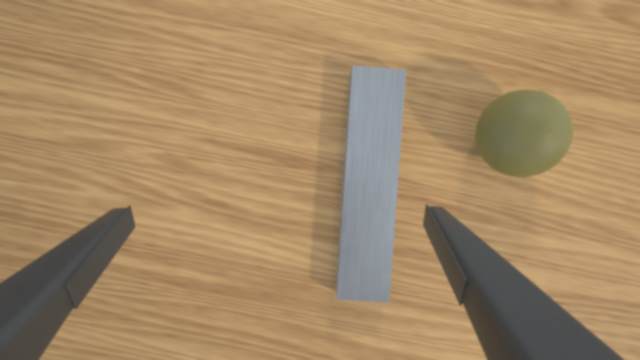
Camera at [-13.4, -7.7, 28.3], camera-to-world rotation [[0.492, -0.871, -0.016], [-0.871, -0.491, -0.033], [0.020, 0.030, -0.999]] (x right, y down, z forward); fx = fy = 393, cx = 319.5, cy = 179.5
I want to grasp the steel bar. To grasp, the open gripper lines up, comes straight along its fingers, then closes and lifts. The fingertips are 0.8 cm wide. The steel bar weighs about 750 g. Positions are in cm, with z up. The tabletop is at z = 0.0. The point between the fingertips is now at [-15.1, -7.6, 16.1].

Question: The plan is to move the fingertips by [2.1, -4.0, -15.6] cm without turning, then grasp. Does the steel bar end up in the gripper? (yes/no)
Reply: yes

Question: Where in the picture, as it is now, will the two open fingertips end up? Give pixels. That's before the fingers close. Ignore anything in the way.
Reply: [298, 190] and [424, 190]

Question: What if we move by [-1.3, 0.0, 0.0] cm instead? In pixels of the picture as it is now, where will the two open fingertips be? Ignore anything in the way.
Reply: [113, 252] and [403, 250]

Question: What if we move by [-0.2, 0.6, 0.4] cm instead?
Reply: [107, 215] and [408, 213]

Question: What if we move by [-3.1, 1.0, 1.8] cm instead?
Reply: [11, 307] and [352, 303]

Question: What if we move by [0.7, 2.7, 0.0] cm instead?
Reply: [67, 153] and [361, 152]

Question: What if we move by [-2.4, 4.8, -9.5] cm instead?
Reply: [113, 189] and [278, 188]

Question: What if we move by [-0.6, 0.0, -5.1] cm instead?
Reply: [179, 214] and [384, 213]

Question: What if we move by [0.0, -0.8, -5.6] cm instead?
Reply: [205, 209] and [403, 208]
